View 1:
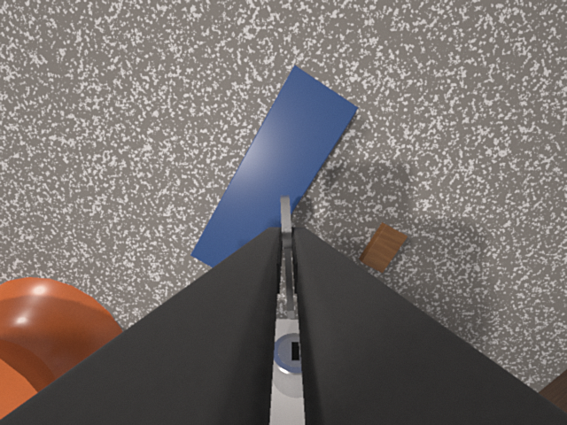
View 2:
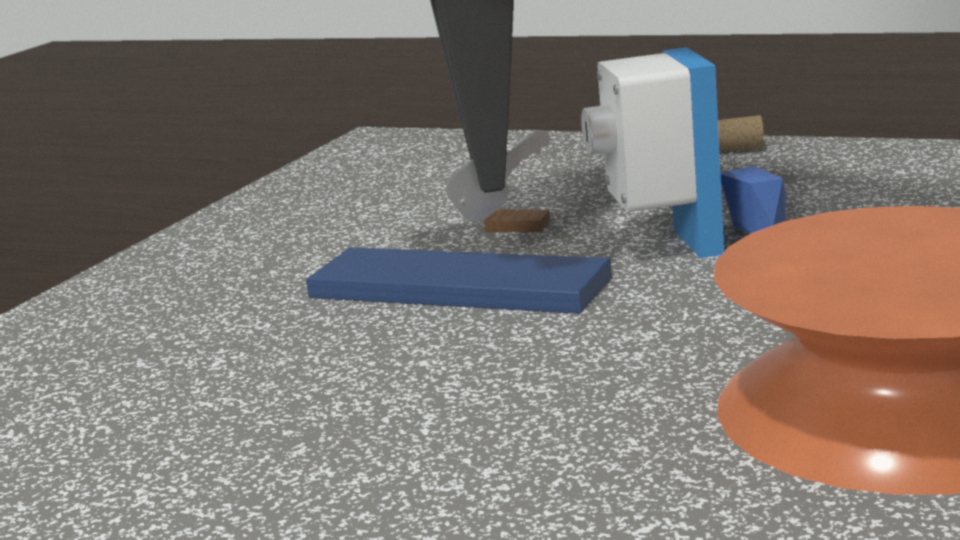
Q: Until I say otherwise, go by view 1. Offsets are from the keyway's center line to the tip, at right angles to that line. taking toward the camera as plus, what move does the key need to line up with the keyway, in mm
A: -2.0 mm

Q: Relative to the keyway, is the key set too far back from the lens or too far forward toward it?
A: Too far forward toward the lens, 2.0 mm.

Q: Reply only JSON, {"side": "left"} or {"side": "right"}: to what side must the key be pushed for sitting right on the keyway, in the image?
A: {"side": "right"}

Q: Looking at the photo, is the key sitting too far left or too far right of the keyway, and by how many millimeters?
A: Too far left, 1.8 mm

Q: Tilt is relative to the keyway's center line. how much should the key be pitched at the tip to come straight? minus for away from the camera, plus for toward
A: -30°

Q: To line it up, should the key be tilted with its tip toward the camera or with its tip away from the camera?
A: Tilt it 30° with its tip away from the camera.

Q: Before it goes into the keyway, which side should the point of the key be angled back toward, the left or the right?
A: It should be angled back toward the left.

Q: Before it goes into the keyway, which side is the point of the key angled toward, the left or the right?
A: It's angled toward the right.

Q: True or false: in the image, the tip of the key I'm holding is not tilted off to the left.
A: True
